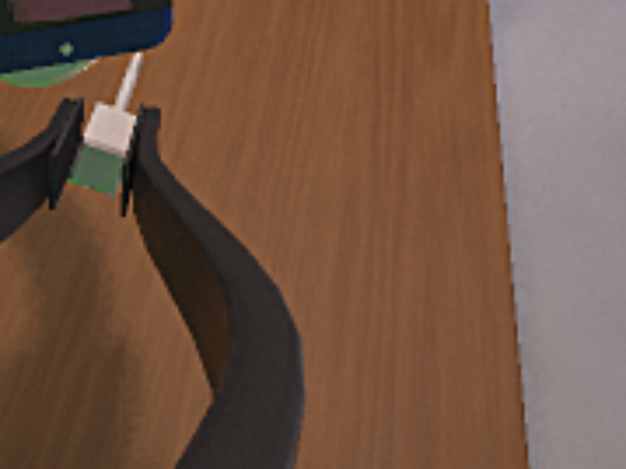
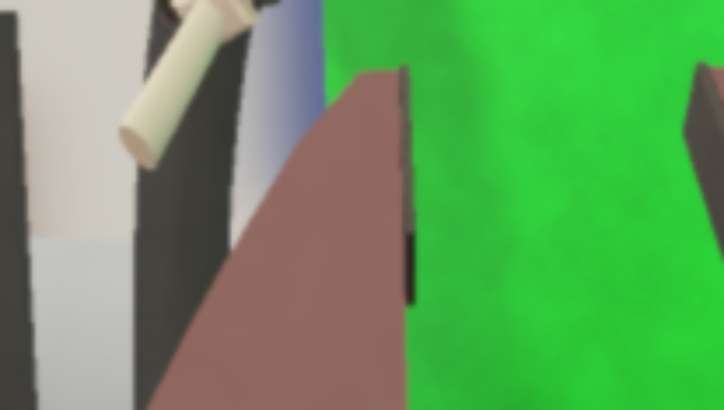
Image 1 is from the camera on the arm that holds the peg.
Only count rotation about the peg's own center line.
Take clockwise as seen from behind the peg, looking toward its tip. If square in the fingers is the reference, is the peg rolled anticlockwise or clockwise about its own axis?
clockwise
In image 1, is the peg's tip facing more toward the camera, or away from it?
away
